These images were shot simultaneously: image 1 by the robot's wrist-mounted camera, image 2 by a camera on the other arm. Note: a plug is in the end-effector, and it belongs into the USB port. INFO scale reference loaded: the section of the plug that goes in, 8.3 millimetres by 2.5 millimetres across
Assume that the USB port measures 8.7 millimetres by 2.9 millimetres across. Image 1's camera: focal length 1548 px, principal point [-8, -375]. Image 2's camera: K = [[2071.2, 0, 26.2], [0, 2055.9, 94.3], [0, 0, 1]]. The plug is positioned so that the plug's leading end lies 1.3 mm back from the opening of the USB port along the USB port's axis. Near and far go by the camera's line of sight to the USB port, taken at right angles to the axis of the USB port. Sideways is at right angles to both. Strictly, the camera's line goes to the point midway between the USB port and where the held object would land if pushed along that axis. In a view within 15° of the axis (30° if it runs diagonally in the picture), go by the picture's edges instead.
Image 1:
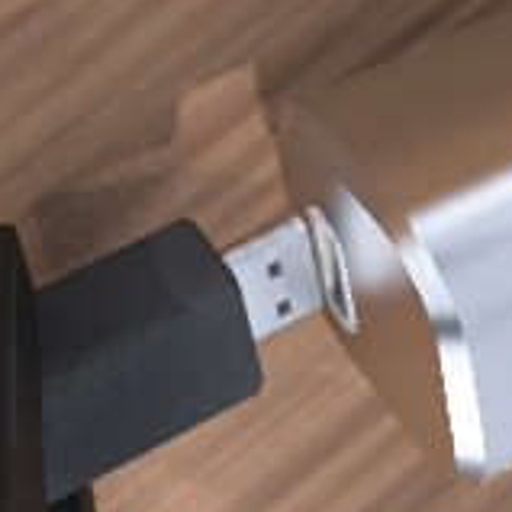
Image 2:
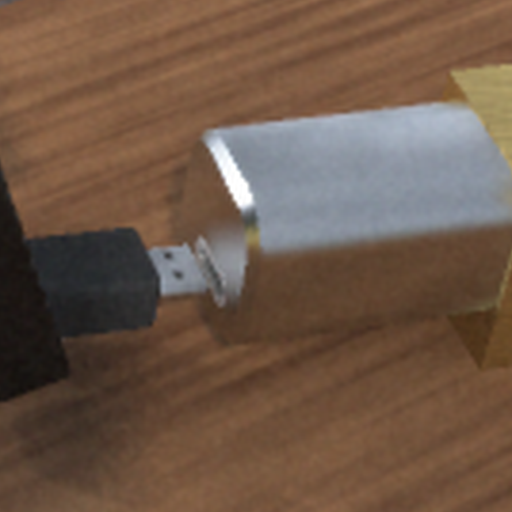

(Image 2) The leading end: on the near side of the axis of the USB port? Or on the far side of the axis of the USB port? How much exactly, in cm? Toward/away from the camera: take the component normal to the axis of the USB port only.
0.13 cm to the far side
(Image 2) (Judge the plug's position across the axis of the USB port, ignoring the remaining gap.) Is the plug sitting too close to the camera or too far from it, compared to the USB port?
Too far
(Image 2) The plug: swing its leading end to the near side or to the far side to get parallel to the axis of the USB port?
near side
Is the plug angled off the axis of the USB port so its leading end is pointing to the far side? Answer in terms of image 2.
yes
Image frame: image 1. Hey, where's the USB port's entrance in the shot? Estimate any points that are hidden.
[332, 269]
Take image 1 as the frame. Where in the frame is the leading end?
[309, 258]
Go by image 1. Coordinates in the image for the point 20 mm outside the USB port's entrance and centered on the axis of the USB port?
[85, 385]
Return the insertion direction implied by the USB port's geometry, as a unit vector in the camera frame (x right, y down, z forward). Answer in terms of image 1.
[0.92, -0.32, 0.23]
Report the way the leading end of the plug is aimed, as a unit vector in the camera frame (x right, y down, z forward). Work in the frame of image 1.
[0.91, -0.34, 0.25]
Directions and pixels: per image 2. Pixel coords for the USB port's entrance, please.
[211, 271]
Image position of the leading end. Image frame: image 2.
[197, 269]
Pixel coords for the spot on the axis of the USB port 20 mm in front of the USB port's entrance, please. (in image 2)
[56, 292]
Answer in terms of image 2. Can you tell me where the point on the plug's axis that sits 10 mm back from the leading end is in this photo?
[121, 279]
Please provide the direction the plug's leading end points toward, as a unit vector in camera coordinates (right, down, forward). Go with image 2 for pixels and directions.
[0.96, -0.09, 0.28]
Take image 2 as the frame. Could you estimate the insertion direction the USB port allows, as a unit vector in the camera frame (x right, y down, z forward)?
[0.96, -0.10, 0.25]
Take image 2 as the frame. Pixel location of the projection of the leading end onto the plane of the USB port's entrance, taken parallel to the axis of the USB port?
[207, 268]
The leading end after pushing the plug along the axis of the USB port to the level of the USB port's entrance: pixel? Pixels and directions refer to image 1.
[325, 250]
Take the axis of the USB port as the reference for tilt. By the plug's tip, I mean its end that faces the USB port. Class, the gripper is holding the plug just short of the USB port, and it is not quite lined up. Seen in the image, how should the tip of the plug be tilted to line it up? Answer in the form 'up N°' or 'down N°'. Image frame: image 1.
down 2°
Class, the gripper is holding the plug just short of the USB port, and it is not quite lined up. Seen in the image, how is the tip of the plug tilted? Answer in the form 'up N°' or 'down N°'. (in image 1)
up 2°
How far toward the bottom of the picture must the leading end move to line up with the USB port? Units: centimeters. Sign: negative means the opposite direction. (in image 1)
0.13
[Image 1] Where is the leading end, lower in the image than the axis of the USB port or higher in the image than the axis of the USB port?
higher
